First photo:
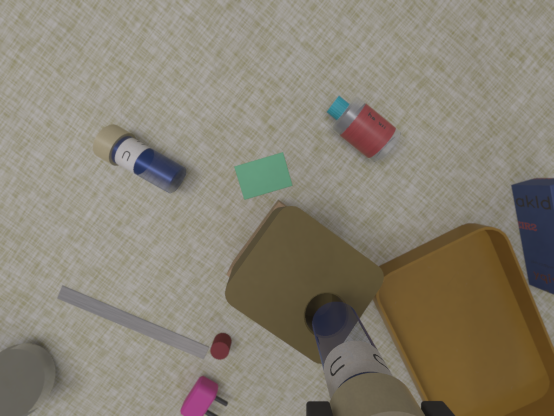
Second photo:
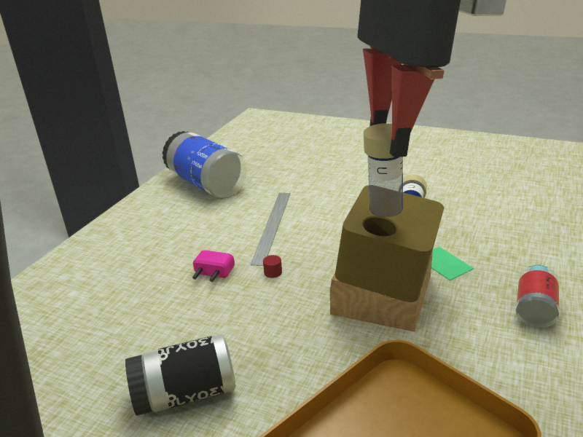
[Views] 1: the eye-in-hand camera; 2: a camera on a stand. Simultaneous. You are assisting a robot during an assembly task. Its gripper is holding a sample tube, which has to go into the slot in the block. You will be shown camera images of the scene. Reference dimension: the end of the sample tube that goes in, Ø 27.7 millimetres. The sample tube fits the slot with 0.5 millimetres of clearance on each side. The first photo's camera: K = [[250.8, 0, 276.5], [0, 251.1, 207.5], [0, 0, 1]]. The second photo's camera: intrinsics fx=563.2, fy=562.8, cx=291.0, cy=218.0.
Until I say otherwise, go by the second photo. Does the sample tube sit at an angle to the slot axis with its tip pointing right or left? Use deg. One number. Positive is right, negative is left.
11
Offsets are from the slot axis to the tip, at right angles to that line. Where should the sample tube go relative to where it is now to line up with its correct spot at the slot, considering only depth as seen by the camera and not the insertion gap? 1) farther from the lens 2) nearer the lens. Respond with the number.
2
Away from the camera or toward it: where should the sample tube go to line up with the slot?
Toward it
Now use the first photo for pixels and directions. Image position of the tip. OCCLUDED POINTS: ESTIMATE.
(334, 322)
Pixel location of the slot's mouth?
(326, 315)
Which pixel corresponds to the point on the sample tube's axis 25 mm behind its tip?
(347, 352)
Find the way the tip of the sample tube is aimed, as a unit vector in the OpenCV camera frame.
[-0.02, -0.16, 0.99]
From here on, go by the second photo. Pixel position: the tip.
(386, 209)
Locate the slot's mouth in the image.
(379, 225)
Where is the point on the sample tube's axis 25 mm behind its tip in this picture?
(385, 183)
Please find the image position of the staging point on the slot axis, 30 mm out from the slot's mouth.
(385, 196)
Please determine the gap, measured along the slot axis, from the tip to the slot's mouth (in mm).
16.6
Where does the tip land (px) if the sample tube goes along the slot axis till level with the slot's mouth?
(382, 225)
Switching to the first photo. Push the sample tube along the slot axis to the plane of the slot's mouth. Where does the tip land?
(326, 310)
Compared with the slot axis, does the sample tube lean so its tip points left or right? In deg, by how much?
5 deg right
